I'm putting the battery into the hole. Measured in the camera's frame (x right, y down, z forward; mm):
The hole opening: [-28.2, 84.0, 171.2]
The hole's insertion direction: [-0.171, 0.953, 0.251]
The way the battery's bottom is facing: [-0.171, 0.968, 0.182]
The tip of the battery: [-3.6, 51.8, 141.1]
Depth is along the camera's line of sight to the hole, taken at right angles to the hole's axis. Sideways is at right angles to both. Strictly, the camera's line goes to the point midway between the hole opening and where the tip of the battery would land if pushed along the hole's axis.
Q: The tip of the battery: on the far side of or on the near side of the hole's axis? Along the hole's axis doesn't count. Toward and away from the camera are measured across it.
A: Near side

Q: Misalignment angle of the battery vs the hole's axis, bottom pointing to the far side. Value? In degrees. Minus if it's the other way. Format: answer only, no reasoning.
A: -4.1

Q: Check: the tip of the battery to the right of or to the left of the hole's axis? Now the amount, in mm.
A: 17.9 mm right
